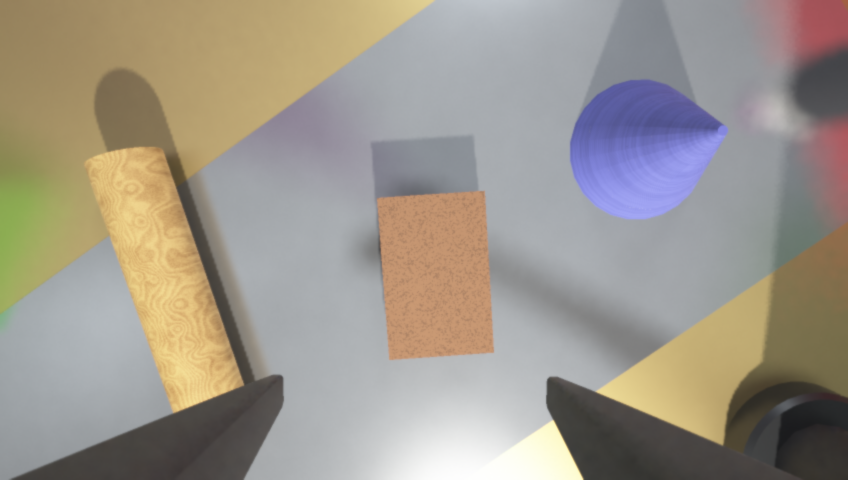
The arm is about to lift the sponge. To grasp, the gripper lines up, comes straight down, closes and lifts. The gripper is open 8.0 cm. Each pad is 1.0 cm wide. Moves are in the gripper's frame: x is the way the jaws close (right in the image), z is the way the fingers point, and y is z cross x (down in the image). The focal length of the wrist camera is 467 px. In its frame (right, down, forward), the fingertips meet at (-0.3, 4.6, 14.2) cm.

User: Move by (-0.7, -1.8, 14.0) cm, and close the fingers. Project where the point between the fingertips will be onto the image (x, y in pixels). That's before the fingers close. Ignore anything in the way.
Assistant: (405, 266)

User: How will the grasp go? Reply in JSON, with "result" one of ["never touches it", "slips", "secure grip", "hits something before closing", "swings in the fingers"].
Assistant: {"result": "hits something before closing"}

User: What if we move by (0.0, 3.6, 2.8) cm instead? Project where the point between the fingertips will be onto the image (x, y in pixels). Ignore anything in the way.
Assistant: (414, 455)

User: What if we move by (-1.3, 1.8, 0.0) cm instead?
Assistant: (373, 445)

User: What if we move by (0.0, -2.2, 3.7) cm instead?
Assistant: (417, 294)

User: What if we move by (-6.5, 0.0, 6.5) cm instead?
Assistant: (268, 329)
